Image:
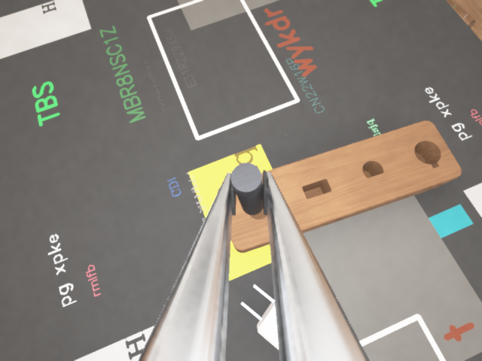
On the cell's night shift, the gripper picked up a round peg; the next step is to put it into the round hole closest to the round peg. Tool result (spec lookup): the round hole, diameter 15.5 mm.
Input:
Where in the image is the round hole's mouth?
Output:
(258, 208)
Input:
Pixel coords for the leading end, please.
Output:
(252, 204)
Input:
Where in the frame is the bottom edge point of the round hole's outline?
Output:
(258, 219)
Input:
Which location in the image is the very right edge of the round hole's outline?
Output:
(270, 207)
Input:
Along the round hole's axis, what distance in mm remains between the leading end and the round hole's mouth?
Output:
Unclear when looking along the axis: roughly 15 to 35 mm. A look from the side would settle it.
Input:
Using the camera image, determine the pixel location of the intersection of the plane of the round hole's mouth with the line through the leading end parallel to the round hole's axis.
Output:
(252, 213)
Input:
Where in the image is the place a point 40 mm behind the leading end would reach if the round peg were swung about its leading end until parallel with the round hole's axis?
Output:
(253, 182)
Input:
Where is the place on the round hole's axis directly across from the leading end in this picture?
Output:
(259, 198)
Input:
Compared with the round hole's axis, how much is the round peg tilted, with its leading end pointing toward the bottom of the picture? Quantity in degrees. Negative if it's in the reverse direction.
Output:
-1
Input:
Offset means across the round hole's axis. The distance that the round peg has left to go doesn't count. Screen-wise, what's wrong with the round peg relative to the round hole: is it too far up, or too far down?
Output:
It's too far down on the screen.
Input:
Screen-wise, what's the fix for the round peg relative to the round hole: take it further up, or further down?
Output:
Take it further up on the screen.
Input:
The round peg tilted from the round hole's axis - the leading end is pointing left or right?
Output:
right
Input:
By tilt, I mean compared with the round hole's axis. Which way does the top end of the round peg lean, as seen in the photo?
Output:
Left
